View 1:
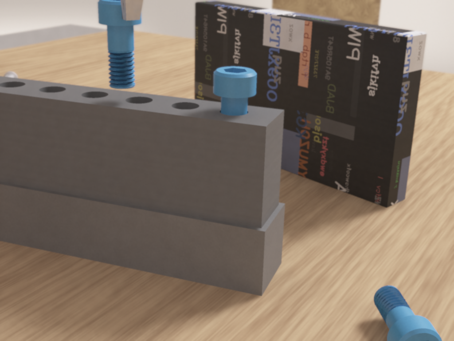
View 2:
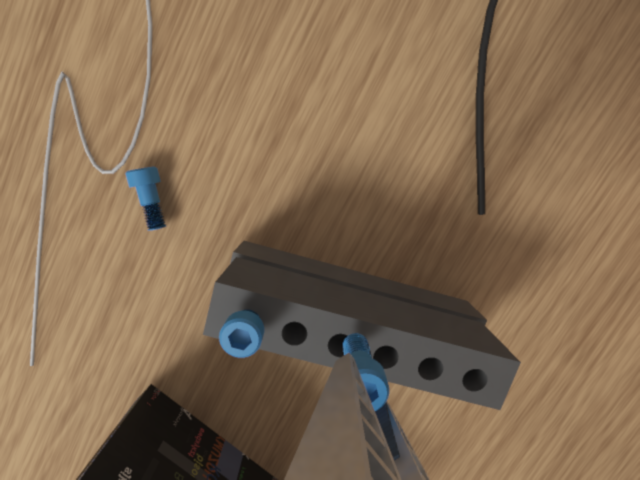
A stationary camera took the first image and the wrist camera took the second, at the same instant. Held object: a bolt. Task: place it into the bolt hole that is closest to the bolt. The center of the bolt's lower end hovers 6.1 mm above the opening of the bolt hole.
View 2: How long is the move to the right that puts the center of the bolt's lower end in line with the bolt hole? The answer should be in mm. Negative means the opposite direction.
-6

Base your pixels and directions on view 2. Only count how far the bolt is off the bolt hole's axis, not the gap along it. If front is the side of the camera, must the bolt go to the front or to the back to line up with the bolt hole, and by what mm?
To the back, 3 mm.

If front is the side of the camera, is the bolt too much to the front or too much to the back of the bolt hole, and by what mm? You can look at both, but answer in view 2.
Too much to the front, 3 mm.
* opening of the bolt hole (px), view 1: (139, 100)
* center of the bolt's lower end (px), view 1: (122, 86)
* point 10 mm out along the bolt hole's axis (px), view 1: (138, 74)
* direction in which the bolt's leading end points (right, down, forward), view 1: [-0.03, 0.93, 0.36]
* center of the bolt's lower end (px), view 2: (355, 344)
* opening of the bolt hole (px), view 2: (340, 345)
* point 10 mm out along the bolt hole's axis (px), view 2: (341, 358)
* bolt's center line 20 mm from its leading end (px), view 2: (361, 372)
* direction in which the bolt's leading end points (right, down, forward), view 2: [0.00, -0.21, 0.98]
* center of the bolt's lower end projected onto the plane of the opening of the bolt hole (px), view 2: (354, 337)
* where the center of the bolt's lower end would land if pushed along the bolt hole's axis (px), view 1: (122, 101)
